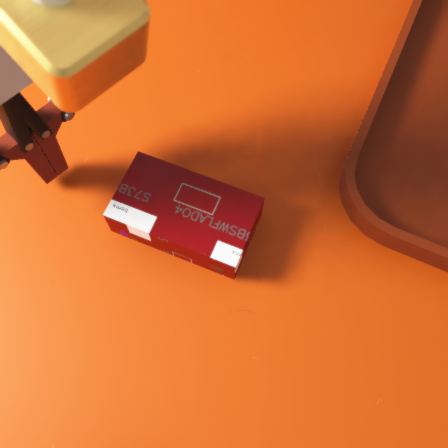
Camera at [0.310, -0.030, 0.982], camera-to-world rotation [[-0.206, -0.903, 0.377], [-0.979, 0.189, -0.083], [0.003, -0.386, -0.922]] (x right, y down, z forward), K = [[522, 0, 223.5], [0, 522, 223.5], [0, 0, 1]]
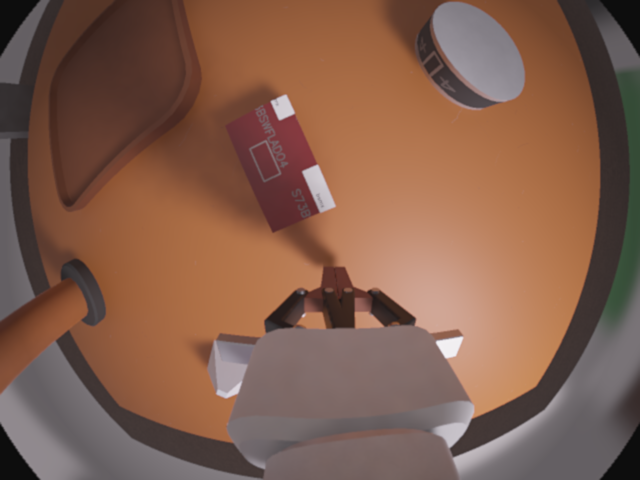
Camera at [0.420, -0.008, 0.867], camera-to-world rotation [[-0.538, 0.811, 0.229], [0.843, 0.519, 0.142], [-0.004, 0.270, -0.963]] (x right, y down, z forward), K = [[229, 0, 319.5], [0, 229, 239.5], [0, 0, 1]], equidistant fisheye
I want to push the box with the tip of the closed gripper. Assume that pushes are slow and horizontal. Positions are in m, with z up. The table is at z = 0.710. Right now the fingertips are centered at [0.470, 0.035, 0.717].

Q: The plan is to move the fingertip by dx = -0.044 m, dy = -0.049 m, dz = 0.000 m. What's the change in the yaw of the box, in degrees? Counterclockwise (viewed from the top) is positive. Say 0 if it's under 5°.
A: 8
